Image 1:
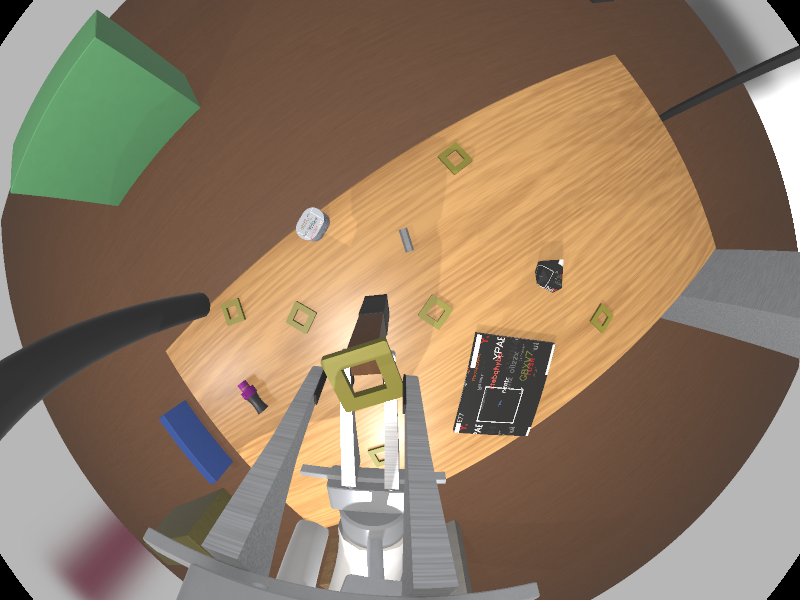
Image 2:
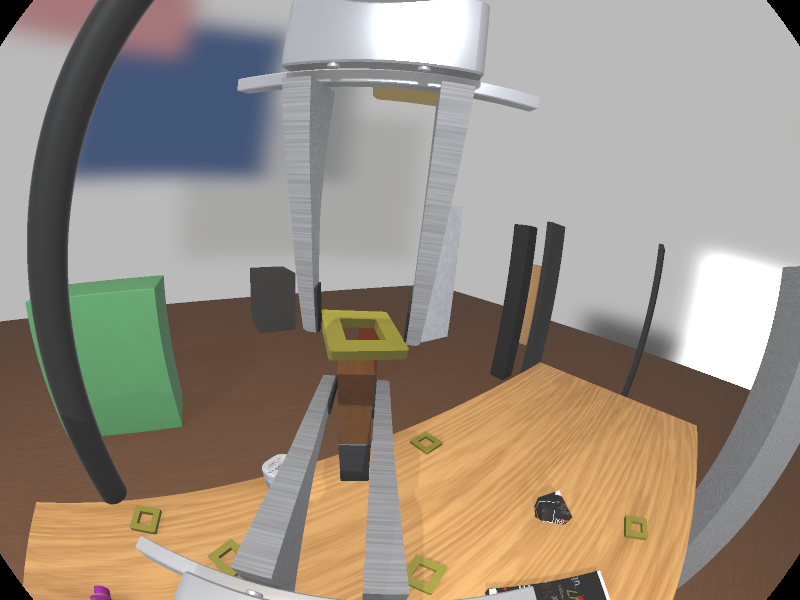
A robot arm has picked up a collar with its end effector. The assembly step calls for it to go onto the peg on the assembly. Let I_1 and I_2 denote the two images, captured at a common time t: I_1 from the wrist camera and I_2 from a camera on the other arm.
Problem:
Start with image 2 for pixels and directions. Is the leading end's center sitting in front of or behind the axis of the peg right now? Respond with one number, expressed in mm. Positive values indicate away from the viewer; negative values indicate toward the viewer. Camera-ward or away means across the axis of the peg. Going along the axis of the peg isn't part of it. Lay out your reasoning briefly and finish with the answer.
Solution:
Image 2: leading end at [360, 337], peg at [355, 363]
Image 1: leading end at [364, 374], peg at [364, 361]
Let g be the gap along the axis, d the offset away from image 2's camera, and s the offset to the right in image 2
s ≈ 1.9 mm
In image 2 it looks 13.3 mm out along the axis: 0.79 g + 0.61 d = 13.3
In image 1 it looks 7.3 mm out along the axis: 0.51 g - 0.82 d - 0.26 s = 7.3
Solving: g = 16.3 mm, d = 0.7 mm
=> +0.7
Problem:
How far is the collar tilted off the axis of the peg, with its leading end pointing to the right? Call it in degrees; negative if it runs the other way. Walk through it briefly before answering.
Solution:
Leading end at [360, 337]
10 mm back along its center line: [363, 321]
If it were straight, that would be at [361, 321]
The difference has a component of 2.0 px to the right
At about 1.97 px/mm, that's 2.0 / 1.97 = 1.0 mm
Its tail end leans asin(1.0 / 10) = 6° that way, so its leading end points to the left
=> -6
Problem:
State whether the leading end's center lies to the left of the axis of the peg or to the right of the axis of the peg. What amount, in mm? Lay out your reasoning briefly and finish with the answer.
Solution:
Leading end at [360, 337], peg at [355, 363]
Gap along the axis ≈ 16.3 mm
Pushed straight on, it lands at [359, 362]
Its miss has a component of 3.4 px to the right
Scale that way ≈ 1.81 px/mm
Offset = 3.4 / 1.81 = 1.9 mm
=> right, 1.9 mm
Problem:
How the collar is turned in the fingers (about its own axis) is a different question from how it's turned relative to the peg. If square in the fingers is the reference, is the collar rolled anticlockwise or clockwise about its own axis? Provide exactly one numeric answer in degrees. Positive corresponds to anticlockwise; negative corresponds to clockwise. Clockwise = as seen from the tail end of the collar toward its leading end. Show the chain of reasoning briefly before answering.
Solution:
Across its leading end, its midline runs from [323, 337] to [394, 338]
Square in the fingers, that would run from [324, 329] to [396, 345]
So it's rolled about 23° anticlockwise
=> +23
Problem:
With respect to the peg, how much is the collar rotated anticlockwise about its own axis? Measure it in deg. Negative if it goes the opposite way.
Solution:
+11
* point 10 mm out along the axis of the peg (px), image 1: [362, 369]
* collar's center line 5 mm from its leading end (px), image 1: [364, 379]
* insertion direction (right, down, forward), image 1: [0.00, -0.31, 0.95]
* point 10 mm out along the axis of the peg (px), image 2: [356, 348]
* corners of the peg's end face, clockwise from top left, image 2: [338, 352], [372, 353], [375, 374], [337, 374]
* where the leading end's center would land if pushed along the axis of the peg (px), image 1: [367, 360]
